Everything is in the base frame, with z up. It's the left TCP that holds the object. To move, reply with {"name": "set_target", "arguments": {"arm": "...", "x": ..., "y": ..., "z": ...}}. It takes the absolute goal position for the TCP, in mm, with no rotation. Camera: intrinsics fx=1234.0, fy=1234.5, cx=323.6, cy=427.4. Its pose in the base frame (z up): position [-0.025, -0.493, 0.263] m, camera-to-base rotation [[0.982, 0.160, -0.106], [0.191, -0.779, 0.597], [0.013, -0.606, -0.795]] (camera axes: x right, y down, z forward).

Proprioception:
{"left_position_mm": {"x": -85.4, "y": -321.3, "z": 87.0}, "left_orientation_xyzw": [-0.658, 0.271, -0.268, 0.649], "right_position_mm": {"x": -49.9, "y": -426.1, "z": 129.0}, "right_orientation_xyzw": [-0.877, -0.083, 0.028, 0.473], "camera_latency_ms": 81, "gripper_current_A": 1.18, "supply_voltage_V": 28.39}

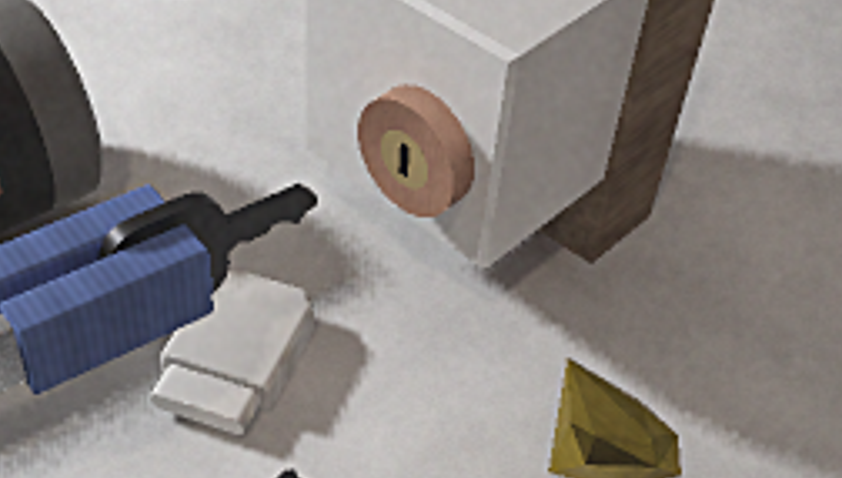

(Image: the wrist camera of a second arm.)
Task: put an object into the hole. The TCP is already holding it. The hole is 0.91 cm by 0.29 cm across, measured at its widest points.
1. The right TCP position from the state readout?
{"x": -49.9, "y": -426.1, "z": 129.0}
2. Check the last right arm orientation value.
[-0.877, -0.083, 0.028, 0.473]
